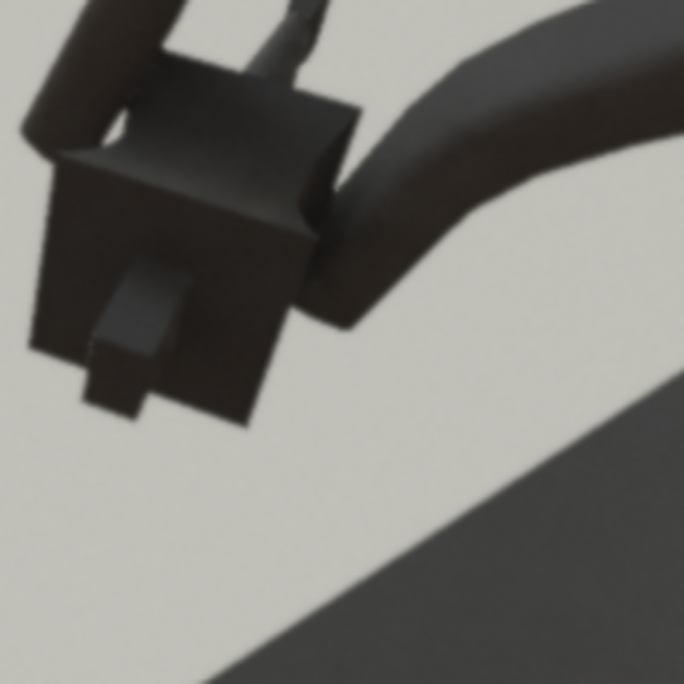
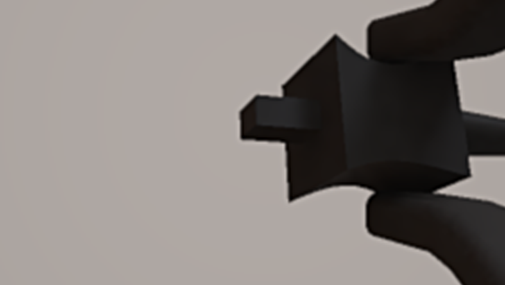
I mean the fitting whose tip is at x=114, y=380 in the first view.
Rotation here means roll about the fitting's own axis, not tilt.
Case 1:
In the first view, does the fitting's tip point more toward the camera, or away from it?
toward
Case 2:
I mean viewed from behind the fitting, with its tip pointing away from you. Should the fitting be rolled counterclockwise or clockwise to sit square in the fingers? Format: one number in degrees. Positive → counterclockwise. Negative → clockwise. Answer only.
18
